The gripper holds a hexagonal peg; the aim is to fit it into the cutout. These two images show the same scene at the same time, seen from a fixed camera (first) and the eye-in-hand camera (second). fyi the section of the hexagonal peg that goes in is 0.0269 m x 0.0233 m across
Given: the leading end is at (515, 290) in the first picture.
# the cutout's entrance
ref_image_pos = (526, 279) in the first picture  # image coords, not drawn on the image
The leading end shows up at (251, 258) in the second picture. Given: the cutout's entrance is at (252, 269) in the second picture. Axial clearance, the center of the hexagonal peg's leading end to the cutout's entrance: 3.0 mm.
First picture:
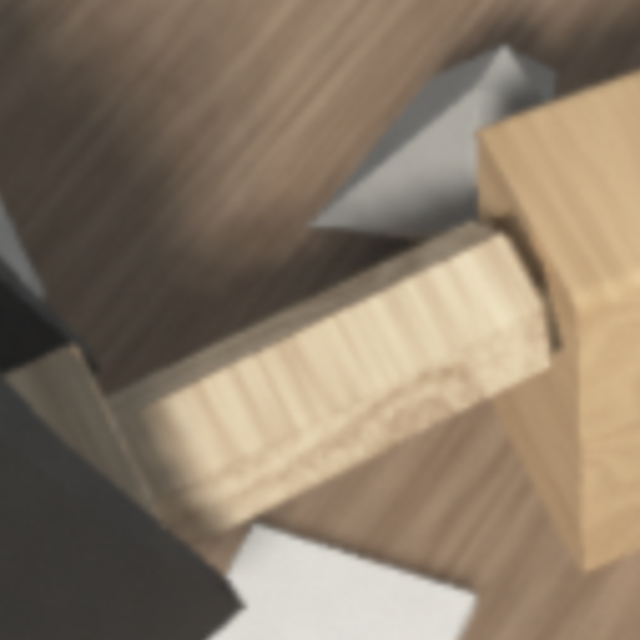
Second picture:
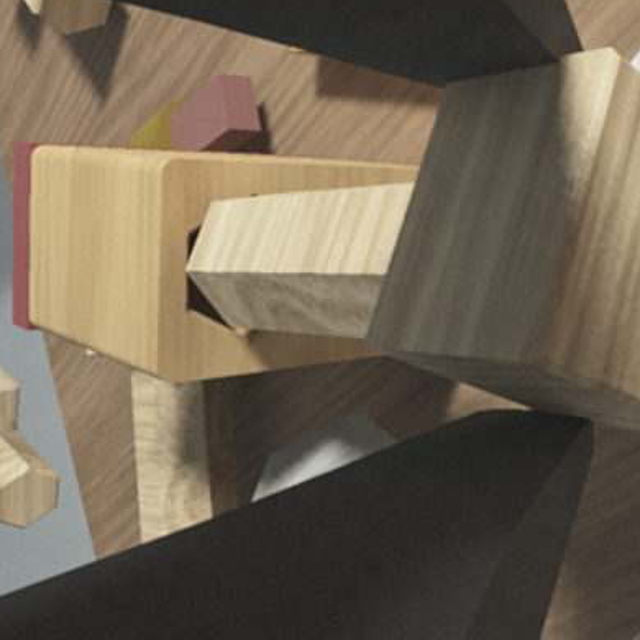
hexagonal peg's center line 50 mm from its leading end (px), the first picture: (238, 427)
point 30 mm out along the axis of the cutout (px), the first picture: (355, 344)
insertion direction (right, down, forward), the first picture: [0.90, -0.28, 0.34]
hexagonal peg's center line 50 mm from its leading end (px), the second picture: (416, 258)
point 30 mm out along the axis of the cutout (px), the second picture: (340, 290)
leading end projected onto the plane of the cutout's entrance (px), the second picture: (243, 257)
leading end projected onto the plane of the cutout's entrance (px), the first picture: (532, 283)
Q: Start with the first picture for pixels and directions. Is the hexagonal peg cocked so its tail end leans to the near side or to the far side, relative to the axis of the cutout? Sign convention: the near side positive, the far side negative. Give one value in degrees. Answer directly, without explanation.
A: 4
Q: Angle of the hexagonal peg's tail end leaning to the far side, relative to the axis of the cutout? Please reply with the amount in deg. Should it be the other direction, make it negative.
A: -4
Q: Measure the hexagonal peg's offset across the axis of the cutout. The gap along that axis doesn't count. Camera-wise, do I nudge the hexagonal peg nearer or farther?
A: farther
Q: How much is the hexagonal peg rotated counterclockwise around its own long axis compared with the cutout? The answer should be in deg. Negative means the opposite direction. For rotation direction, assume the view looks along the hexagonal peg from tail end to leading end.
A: -23
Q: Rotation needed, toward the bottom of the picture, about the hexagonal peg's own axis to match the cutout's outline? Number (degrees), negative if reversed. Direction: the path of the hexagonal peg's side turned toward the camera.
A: -23
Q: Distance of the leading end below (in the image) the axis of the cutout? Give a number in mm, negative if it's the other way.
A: 1.0
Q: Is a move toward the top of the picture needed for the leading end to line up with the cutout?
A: yes
